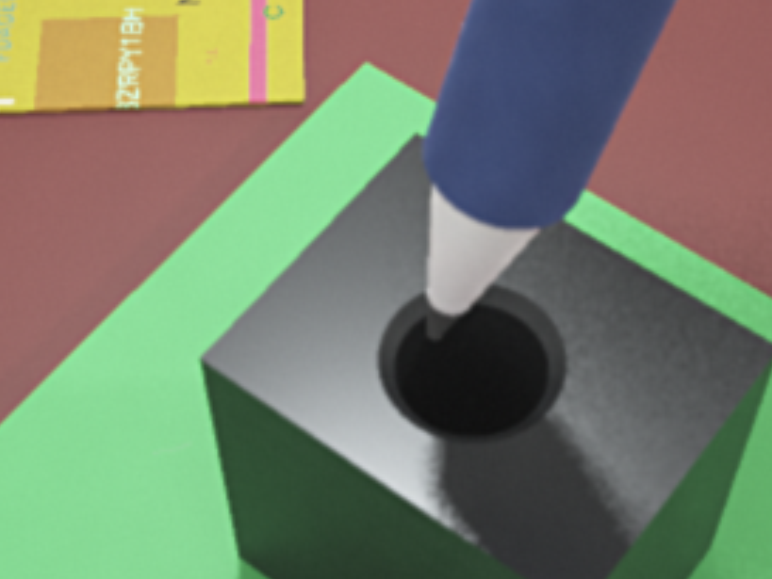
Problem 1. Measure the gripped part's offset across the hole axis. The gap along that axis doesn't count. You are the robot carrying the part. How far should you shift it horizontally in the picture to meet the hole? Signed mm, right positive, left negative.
+3 mm
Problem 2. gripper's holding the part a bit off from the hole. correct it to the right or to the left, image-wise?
to the right
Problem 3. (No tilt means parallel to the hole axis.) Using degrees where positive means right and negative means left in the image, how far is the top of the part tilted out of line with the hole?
11.7°
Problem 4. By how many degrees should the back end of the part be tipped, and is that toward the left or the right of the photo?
11.7°, toward the left.
